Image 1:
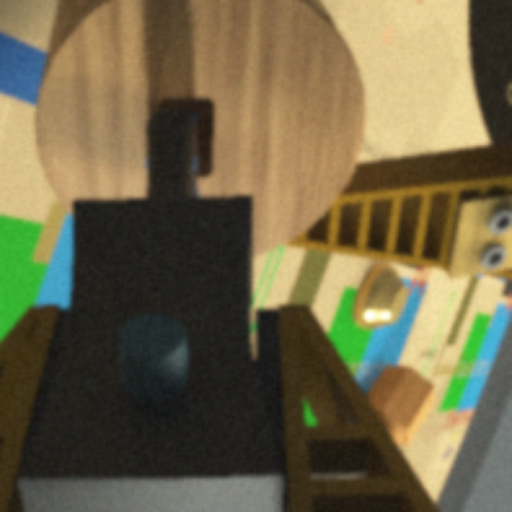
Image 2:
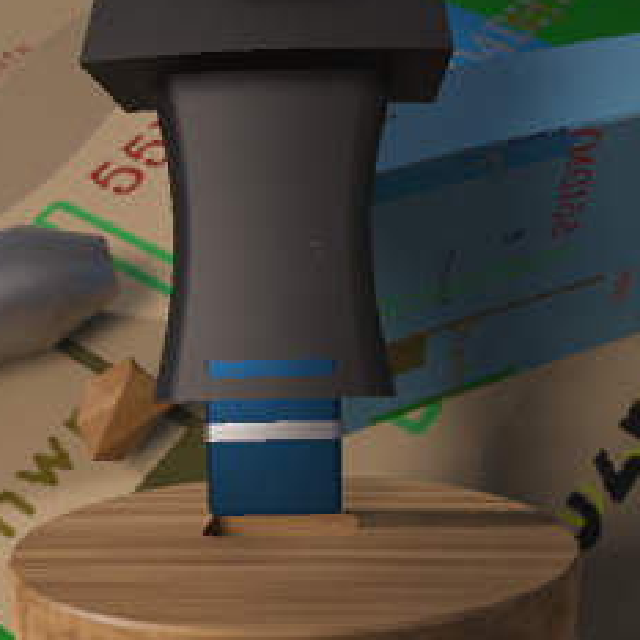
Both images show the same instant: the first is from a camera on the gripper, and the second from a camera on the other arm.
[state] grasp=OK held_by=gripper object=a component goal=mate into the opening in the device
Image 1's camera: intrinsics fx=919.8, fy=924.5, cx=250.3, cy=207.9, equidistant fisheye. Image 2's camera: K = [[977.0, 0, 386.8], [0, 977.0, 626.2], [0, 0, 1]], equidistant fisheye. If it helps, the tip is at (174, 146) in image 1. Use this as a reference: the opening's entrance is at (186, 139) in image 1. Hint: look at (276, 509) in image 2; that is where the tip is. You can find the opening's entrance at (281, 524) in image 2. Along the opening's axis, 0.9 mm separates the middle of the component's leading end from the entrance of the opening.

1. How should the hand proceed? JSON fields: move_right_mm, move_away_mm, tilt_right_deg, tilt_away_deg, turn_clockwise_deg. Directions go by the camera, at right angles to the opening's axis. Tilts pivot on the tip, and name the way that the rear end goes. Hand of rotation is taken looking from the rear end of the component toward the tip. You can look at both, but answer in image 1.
{"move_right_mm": 1.6, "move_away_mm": -0.4, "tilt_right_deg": 4, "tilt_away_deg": 0, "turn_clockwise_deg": 2}

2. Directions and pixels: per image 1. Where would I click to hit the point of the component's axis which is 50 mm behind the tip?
(165, 423)

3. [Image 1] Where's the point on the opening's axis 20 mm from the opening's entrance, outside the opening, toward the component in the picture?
(196, 220)

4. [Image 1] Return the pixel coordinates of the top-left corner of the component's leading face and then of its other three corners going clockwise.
(151, 112), (195, 111), (196, 178), (155, 179)

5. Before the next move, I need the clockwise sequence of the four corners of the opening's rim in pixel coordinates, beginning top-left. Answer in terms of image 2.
(215, 513), (358, 513), (355, 536), (199, 536)

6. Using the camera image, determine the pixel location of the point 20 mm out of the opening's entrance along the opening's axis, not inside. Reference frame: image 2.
(278, 269)

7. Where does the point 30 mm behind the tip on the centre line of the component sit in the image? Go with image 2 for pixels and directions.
(271, 137)

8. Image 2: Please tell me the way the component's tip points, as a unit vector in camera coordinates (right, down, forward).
[0.00, 0.96, 0.28]

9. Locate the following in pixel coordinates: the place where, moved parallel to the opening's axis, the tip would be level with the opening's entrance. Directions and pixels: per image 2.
(277, 519)

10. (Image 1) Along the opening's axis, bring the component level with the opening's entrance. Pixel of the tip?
(174, 143)

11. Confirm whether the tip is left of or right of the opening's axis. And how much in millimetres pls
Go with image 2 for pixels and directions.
0 mm
